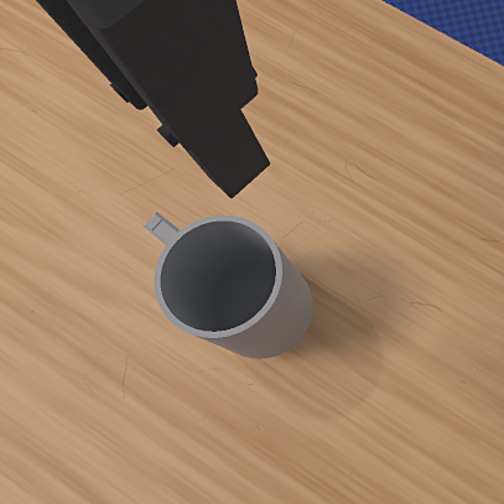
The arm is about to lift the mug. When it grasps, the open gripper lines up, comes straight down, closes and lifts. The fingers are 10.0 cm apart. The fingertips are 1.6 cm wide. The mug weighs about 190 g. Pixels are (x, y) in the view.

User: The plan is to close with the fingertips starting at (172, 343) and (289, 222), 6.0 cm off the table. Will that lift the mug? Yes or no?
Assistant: Yes
